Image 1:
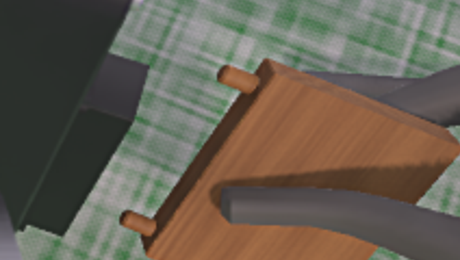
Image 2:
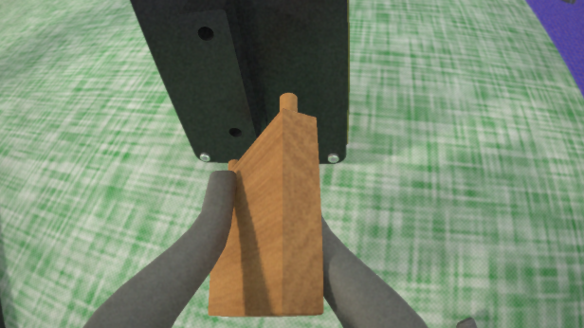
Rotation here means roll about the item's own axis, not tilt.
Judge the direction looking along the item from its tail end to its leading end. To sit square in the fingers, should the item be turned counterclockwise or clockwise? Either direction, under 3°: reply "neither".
counterclockwise
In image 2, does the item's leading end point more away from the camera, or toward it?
away
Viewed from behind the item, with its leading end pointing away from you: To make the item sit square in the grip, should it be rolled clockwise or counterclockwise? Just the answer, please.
counterclockwise
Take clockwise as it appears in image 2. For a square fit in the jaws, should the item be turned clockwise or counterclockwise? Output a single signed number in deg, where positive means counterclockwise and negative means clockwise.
22
